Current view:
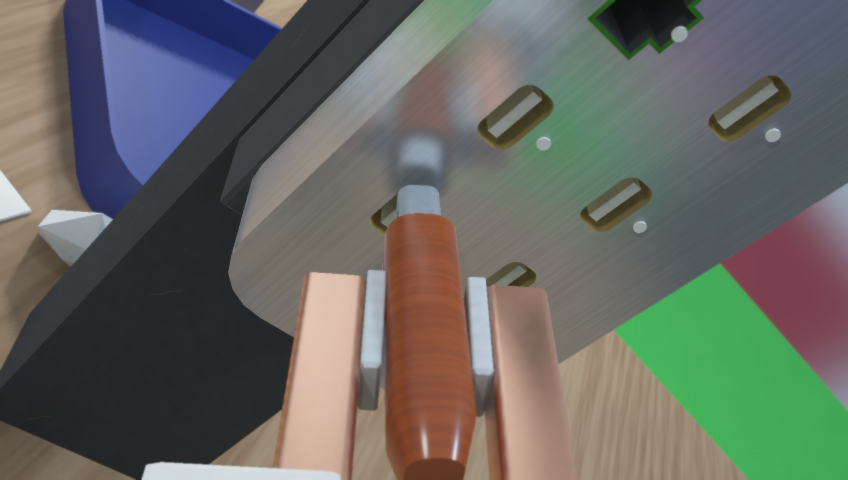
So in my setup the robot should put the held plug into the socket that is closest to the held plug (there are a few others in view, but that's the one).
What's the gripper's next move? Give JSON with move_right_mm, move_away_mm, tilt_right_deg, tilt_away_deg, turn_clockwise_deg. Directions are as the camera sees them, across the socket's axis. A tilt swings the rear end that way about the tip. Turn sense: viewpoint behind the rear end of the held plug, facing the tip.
{"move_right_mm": -1.9, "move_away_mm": 2.1, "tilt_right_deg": -3, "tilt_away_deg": -3, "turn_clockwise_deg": 38}
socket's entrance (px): (403, 212)
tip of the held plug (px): (416, 211)
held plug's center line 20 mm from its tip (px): (422, 314)
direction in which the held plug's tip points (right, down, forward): [-0.05, -0.70, 0.72]
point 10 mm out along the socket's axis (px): (402, 256)
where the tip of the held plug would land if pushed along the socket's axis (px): (416, 202)
